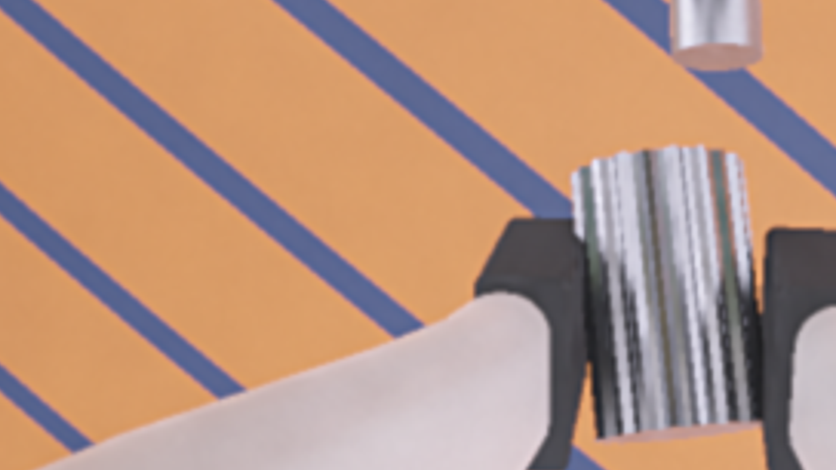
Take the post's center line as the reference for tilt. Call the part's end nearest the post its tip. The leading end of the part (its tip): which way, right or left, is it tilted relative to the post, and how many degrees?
Left, 5°

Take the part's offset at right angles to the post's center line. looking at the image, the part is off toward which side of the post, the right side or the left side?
the left side

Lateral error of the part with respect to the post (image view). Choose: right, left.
Left

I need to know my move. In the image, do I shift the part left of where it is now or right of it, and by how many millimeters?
Right of it, 5.7 mm
